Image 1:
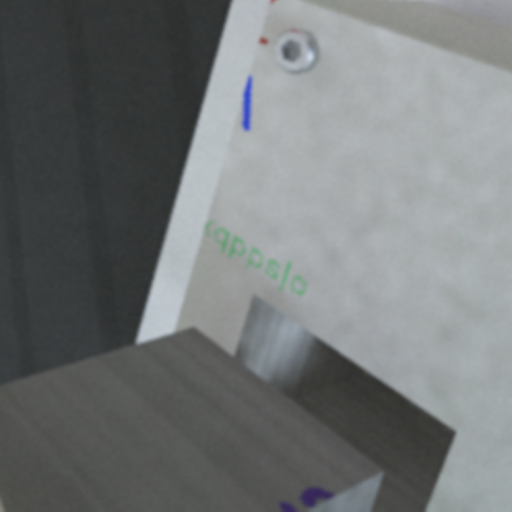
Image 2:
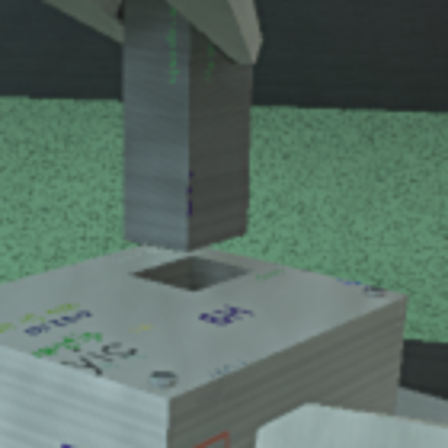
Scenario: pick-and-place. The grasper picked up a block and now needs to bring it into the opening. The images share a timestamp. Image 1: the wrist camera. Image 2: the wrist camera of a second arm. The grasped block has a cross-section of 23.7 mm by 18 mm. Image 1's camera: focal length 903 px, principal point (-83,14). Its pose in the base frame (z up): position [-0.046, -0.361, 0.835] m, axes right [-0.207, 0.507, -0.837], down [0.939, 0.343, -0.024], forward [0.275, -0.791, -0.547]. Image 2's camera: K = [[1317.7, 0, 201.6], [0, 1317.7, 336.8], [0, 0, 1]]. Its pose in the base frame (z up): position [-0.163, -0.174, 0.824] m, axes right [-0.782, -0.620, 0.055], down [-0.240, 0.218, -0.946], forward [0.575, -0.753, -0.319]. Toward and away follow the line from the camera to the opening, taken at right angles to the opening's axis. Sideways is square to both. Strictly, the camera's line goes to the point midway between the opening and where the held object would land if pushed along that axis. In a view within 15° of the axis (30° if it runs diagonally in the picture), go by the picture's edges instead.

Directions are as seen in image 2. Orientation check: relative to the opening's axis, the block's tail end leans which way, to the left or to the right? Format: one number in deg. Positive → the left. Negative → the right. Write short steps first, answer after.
Tip at (186,238)
30 mm back along its center line: (188,106)
If it were straight, that would be at (193,106)
The difference has a component of 5.4 px to the left
At about 4.51 px/mm, that's 5.4 / 4.51 = 1.2 mm
Its tail end leans asin(1.2 / 30) = 2° that way, so its tip points to the right
Final answer: 2

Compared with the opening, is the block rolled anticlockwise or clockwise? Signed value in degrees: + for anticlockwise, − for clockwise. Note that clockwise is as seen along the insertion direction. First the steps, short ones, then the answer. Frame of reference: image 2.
Across its tip, its midline runs from (155,232) to (218,243)
Matched to the opening, that would run from (155,232) to (218,243)
So it's rolled about 0°
Final answer: 0

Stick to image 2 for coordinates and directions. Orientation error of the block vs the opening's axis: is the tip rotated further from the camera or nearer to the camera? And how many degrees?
nearer, 1 degree

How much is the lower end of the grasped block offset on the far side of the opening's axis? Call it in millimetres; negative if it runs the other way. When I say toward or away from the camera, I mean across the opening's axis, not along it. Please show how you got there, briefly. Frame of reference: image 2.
Image 2: tip at (186,238), opening at (192,272)
Image 1: tip at (260,460), opening at (319,428)
Let g be the gap along the axis, d the offset away from image 2's camera, and s the offset to the right in image 2
s ≈ -1.9 mm
In image 2 it looks 7.8 mm out along the axis: 0.96 g + 0.27 d = 7.8
In image 1 it looks 7.2 mm out along the axis: 0.62 g + 0.75 d - 0.24 s = 7.2
Solving: g = 7.3 mm, d = 3.0 mm
Final answer: 3.0

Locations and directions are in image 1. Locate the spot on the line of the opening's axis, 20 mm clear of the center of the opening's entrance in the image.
(199,474)

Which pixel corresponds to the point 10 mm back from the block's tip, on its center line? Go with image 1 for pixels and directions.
(198,488)

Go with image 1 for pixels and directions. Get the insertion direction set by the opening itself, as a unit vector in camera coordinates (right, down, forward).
[0.84, 0.02, 0.55]

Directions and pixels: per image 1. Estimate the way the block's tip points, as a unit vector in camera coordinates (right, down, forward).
[0.84, -0.02, 0.54]

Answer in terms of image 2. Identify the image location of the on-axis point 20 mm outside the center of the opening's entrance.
(197,186)

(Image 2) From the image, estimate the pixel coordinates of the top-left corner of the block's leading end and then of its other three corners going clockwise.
(123,241), (186,224), (248,234), (187,253)

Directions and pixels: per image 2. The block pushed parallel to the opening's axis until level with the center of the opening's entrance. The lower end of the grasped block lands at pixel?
(184,268)

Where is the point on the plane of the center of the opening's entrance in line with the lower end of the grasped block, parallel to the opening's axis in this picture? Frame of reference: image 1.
(301,444)
